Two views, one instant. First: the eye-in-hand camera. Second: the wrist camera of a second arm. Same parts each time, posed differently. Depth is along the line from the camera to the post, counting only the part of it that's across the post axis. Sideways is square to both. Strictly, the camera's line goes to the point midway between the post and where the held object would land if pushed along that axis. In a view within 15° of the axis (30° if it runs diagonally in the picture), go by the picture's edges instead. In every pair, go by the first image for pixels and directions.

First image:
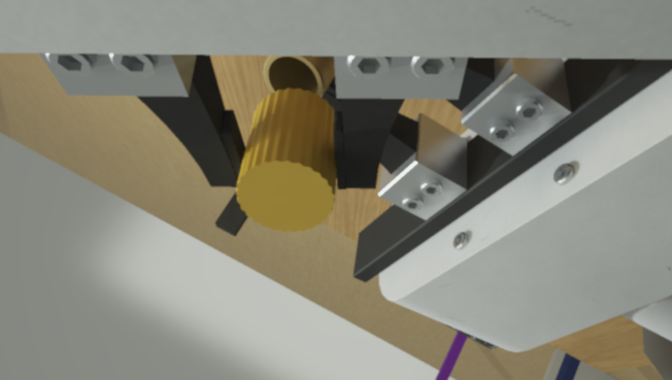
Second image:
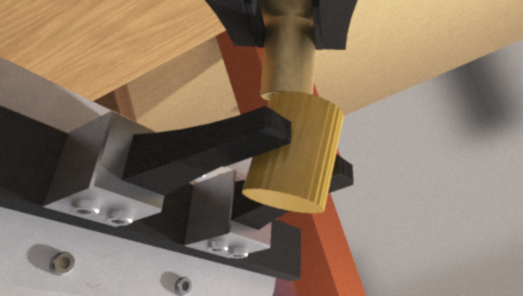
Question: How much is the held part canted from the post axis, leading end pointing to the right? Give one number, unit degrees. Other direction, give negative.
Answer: -14
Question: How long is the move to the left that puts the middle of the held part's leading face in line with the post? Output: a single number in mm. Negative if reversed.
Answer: 5.6
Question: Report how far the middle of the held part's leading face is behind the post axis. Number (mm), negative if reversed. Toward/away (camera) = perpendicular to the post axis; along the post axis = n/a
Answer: 5.8
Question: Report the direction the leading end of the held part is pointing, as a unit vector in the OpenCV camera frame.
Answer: [0.02, -0.75, 0.66]

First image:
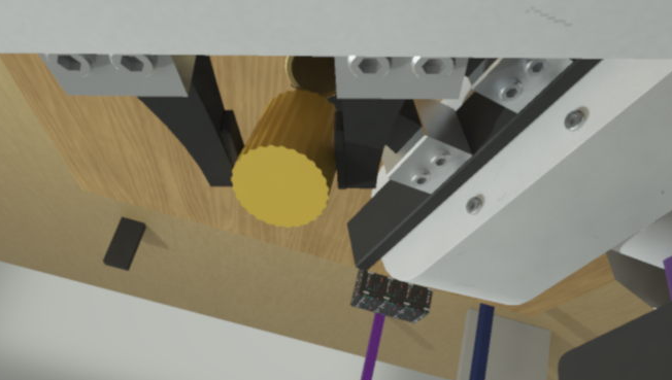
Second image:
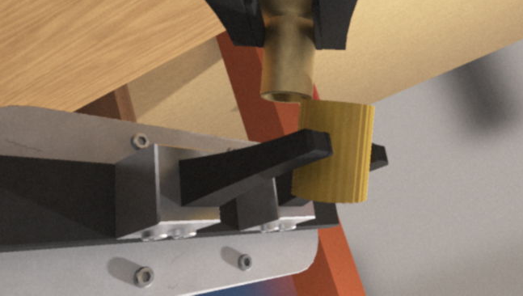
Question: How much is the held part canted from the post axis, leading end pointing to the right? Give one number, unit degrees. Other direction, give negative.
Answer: 7
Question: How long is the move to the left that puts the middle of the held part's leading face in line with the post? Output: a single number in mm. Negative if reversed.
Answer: -1.4
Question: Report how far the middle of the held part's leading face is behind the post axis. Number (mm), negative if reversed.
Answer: 13.5
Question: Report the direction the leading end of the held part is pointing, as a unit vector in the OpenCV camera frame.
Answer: [0.12, -0.65, 0.75]

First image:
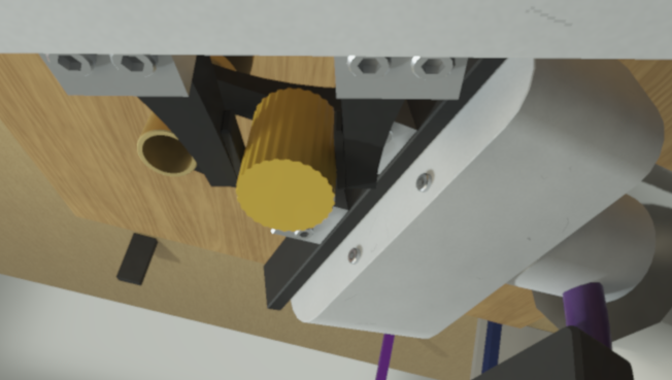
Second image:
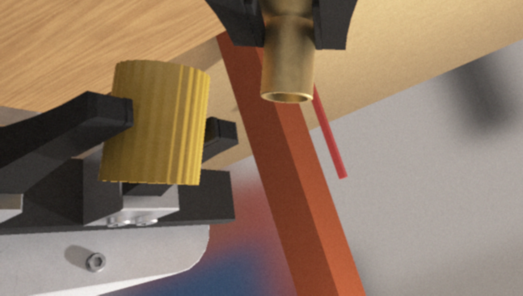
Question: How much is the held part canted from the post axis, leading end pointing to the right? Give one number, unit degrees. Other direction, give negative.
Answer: 0
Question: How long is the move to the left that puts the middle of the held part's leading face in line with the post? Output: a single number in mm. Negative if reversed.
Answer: 24.2
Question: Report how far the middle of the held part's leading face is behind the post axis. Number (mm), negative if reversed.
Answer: -18.6
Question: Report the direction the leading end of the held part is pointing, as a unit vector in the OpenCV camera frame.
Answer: [0.02, -0.74, 0.67]

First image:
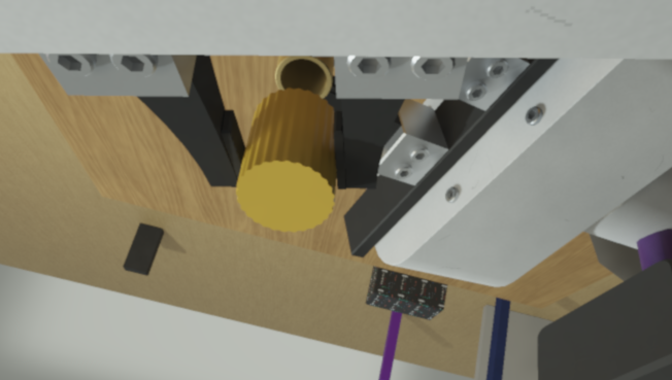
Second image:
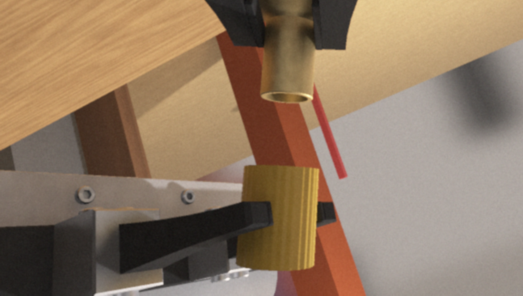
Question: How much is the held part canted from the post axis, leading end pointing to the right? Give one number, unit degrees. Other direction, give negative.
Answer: 0
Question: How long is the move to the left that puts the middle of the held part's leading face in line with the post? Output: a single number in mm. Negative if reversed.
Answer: 0.0
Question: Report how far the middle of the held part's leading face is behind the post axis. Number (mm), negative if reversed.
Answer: 0.0
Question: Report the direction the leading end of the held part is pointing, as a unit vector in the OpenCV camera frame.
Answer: [0.02, -0.75, 0.66]

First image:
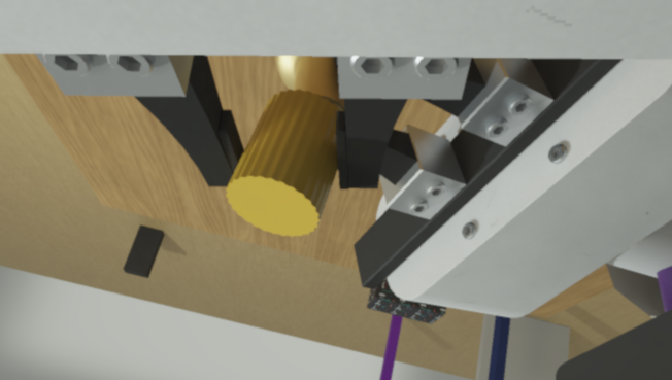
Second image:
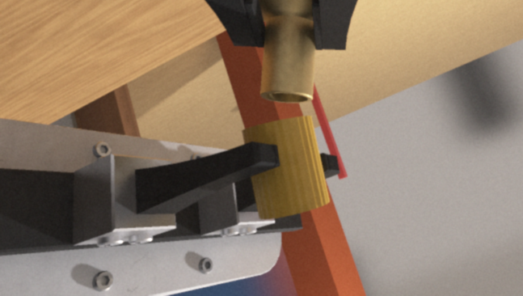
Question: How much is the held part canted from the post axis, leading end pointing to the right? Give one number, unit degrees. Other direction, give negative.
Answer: 11
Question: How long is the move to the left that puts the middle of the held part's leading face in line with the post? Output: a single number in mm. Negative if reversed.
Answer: -2.3
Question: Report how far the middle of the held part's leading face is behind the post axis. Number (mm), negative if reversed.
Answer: -3.7
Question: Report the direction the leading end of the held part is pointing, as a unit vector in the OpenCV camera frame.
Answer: [0.24, -0.82, 0.51]
